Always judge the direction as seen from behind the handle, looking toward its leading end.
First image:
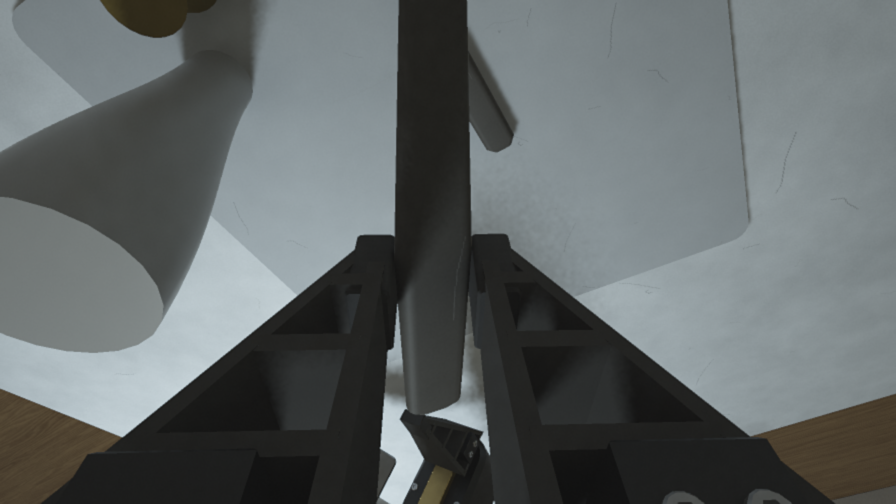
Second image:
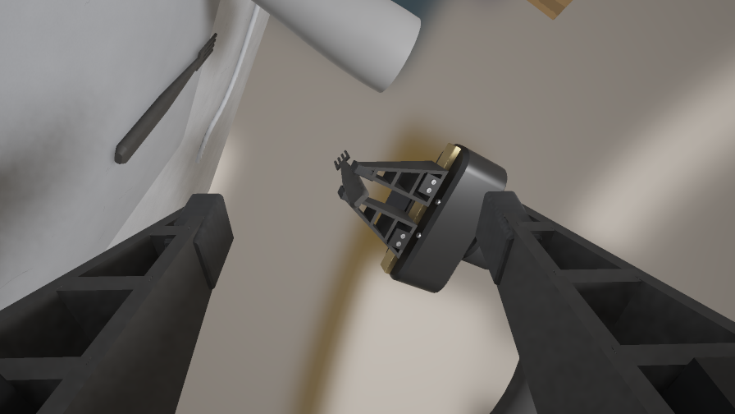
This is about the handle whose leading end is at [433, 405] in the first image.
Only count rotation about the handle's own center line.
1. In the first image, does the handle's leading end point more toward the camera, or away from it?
Away
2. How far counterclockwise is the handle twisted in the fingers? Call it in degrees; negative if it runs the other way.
18
